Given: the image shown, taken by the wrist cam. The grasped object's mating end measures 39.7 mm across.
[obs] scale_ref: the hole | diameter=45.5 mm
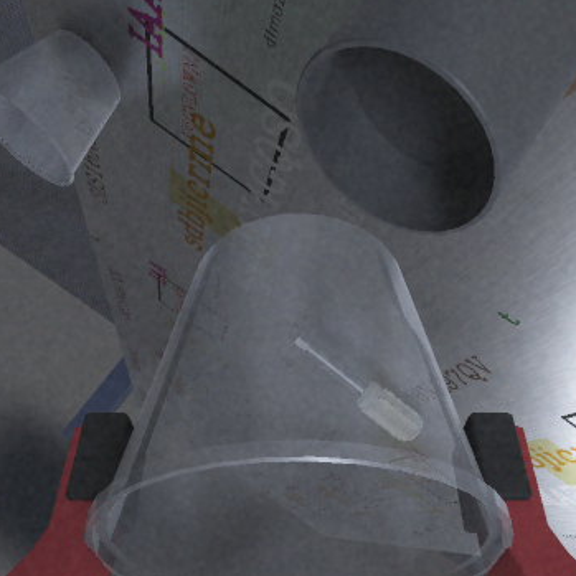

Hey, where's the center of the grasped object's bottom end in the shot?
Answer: (298, 298)
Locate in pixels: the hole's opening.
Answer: (391, 151)
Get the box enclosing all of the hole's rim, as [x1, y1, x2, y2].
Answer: [300, 46, 494, 231]
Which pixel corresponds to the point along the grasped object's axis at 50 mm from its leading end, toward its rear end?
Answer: (298, 553)
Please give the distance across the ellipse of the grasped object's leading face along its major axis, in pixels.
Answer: 209 px
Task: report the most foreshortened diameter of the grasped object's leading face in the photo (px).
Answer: 148 px
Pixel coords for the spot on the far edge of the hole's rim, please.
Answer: (355, 202)
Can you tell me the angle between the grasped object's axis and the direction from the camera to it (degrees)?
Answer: 46°
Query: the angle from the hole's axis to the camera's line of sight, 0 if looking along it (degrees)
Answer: 51°
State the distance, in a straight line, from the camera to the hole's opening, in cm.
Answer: 13.6 cm
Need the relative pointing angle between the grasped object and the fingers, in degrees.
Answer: 0°
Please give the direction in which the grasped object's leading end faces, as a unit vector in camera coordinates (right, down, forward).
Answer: [0.00, -0.81, 0.58]
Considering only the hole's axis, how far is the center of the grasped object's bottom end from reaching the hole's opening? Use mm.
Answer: 39.6 mm
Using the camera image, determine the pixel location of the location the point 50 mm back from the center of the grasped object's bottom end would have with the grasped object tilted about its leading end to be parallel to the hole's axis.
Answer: (137, 521)
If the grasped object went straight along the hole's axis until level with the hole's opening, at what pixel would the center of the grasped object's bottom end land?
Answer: (400, 158)
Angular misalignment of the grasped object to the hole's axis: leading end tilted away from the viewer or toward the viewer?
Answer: away
